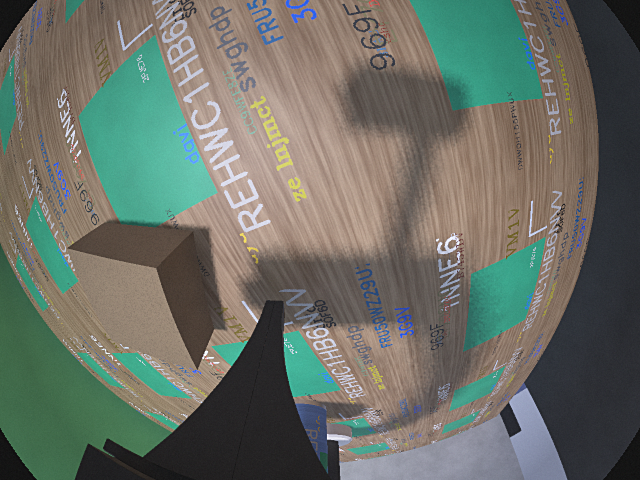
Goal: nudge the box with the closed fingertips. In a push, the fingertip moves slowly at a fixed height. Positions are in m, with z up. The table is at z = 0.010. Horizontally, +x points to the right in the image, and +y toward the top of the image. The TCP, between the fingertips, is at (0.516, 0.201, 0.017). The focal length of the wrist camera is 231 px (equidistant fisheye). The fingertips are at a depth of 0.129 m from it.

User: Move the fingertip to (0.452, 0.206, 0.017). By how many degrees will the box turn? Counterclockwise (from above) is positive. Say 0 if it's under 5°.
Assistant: 0

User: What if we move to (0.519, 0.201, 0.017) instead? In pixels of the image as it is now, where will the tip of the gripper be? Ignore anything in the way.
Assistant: (280, 306)

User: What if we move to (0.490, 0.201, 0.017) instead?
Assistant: (234, 304)

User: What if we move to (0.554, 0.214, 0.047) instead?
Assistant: (347, 330)
